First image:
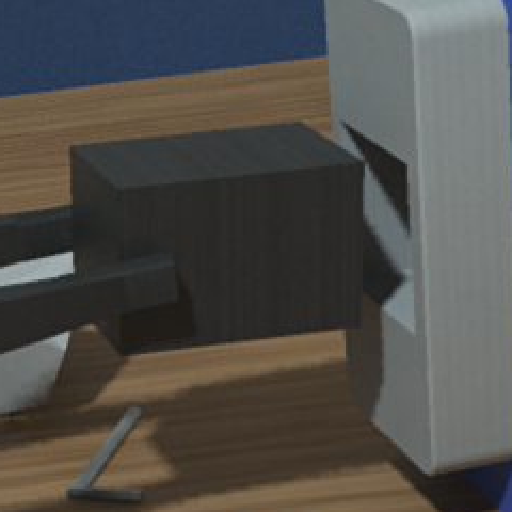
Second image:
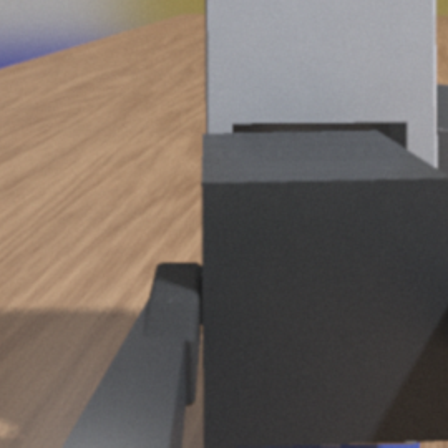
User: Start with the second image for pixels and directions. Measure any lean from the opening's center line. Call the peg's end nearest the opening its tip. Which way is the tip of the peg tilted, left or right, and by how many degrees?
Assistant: Left, 3 degrees
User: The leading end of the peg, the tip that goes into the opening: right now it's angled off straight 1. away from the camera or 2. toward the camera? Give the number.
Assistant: 1
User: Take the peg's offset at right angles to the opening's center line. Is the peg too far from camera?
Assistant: No
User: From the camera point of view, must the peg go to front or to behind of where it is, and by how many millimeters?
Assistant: To behind, 2.3 mm
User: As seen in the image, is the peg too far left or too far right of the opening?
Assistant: Too far left
